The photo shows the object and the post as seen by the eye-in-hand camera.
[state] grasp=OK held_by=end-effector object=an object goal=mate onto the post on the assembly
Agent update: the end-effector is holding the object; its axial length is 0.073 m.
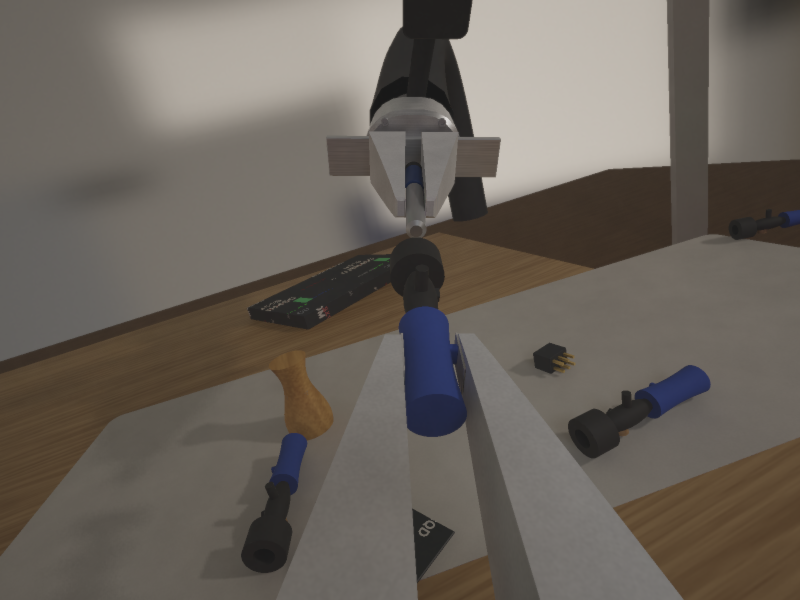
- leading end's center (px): [415, 260]
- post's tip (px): [416, 231]
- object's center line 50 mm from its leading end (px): [426, 349]
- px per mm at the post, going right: 2.4
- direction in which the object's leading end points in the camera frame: [-0.03, -0.57, 0.82]
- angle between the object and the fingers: 1°
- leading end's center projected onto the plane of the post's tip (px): [414, 236]
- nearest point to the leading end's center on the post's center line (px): [417, 254]
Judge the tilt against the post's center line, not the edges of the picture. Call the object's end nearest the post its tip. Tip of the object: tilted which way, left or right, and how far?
2° to the left
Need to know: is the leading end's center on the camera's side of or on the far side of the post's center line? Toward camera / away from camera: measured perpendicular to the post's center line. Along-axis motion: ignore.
far side
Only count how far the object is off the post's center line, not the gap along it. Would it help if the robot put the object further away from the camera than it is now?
No
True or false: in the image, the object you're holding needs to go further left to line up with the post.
False
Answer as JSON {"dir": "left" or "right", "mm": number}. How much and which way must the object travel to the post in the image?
{"dir": "right", "mm": 0.8}
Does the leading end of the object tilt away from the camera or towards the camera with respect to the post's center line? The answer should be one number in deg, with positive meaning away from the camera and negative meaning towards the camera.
-1
